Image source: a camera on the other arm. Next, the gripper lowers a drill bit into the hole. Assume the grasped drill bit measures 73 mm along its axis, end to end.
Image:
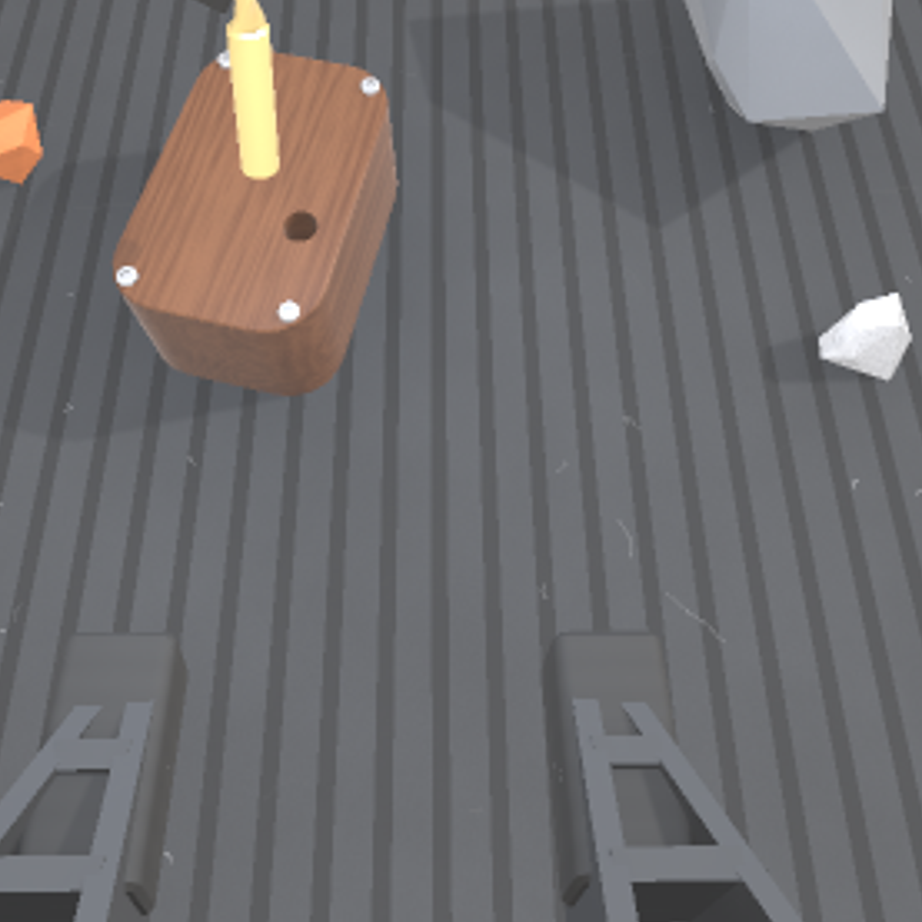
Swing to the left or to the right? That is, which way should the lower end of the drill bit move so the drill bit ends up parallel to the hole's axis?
Right
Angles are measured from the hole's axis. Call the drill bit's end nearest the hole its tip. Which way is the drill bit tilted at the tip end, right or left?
Left
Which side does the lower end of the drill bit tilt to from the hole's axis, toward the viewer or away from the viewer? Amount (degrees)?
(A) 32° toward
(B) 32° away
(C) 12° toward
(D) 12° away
C
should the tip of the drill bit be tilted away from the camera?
yes
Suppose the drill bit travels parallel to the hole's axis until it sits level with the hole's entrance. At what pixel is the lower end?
(279,227)
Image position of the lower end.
(260,168)
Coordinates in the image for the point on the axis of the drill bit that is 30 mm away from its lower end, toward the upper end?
(248,39)
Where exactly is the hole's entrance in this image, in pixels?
(300,226)
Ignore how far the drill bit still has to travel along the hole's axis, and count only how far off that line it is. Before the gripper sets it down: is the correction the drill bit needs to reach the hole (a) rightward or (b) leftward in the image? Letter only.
a
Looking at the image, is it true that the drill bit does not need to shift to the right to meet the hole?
No
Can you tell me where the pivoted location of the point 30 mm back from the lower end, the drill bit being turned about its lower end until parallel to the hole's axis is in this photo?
(229,68)
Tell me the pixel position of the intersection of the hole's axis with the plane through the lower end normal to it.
(283,167)
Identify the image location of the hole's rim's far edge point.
(295,212)
